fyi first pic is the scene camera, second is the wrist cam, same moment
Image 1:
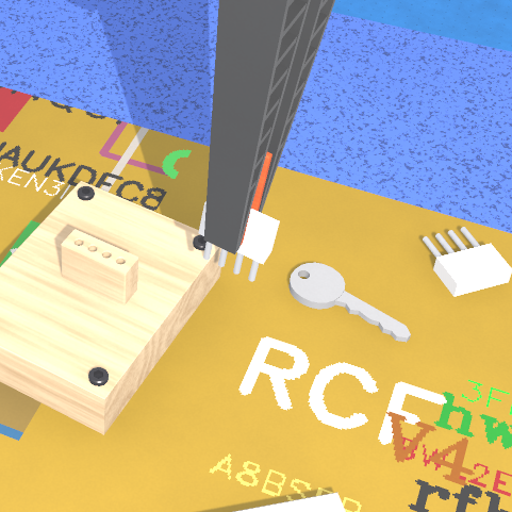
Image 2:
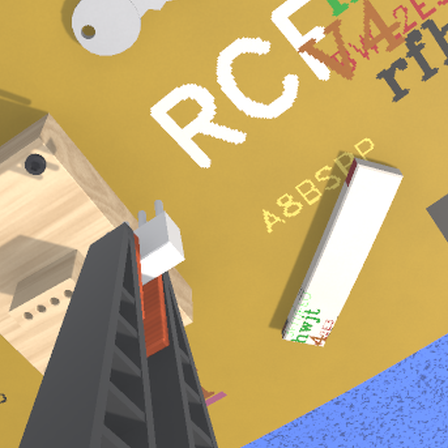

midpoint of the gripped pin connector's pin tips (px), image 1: (228, 268)
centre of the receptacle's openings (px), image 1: (99, 251)
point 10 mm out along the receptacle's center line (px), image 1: (99, 228)
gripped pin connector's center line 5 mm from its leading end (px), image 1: (231, 257)
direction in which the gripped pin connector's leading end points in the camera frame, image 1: [-0.07, 0.72, 0.69]
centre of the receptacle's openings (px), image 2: (47, 305)
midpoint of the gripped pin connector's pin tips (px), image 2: (133, 219)
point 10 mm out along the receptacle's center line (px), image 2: (41, 328)
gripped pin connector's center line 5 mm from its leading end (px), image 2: (134, 229)
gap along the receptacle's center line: 3.4 mm
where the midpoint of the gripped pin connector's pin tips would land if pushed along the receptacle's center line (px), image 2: (134, 212)
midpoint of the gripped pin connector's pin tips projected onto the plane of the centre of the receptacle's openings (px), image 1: (227, 275)

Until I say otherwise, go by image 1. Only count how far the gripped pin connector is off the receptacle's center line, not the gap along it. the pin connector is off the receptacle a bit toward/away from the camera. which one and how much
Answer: toward, 6.7 mm

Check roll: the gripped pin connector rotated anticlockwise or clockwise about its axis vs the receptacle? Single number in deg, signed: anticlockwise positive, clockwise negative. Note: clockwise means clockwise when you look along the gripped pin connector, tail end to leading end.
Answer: 1

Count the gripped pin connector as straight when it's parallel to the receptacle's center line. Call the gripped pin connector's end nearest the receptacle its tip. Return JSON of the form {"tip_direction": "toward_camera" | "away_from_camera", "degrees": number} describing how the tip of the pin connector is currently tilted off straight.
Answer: {"tip_direction": "away_from_camera", "degrees": 3}

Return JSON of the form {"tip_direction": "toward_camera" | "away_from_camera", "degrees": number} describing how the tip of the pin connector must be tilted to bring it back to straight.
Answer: {"tip_direction": "toward_camera", "degrees": 3}

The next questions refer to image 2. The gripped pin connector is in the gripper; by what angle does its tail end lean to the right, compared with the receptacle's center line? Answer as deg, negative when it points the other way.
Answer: 4

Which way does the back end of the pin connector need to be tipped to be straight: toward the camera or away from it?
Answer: The back end needs to be tipped away from the camera.

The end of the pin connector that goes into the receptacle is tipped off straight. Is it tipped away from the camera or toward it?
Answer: away
